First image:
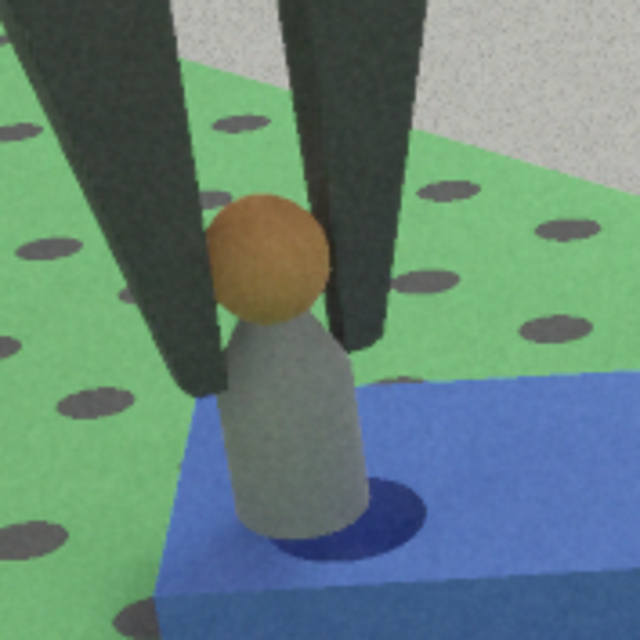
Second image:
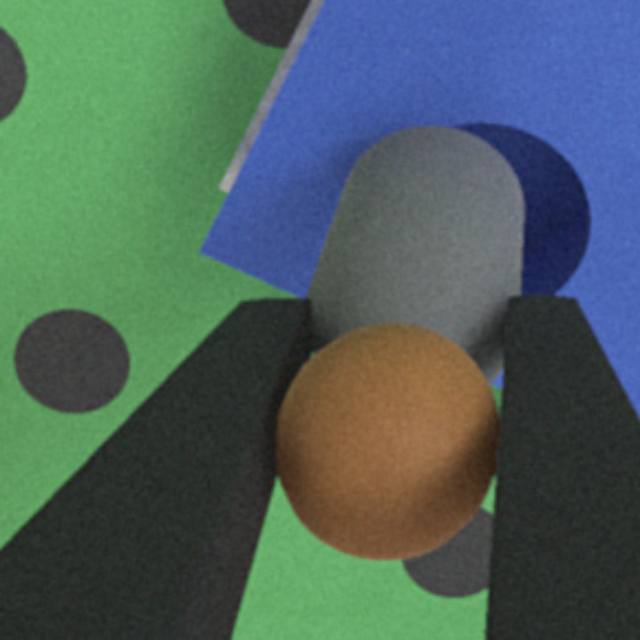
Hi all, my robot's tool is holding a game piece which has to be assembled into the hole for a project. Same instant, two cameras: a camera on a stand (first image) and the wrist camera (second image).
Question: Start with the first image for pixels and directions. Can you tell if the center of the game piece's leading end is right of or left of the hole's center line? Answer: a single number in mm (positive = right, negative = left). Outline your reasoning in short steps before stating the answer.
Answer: Leading end at [303, 506], hole at [346, 518]
Gap along the axis ≈ 2.4 mm
Pushed straight in, it lands at [305, 519]
Its miss has a component of 40.4 px left
Scale that way ≈ 6.98 px/mm
Offset = 40.4 / 6.98 = 5.8 mm
Final answer: -5.8
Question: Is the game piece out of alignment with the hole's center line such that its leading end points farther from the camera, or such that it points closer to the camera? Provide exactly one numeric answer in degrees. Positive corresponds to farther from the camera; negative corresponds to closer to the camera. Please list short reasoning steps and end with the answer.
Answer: Leading end at [303, 506]
30 mm back along its center line: [274, 317]
If it were straight, that would be at [274, 317]
The difference has a component of 0.0 px closer to the camera
At about 3.36 px/mm, that's 0.0 / 3.36 = 0.0 mm
Its back end leans asin(0.0 / 30) = 0° that way
Final answer: 0
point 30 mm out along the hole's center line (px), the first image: [319, 331]
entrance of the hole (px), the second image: [483, 222]
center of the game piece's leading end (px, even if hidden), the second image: [433, 207]
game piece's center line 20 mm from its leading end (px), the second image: [413, 309]
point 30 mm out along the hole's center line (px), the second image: [465, 387]
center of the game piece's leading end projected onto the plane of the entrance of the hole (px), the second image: [435, 197]
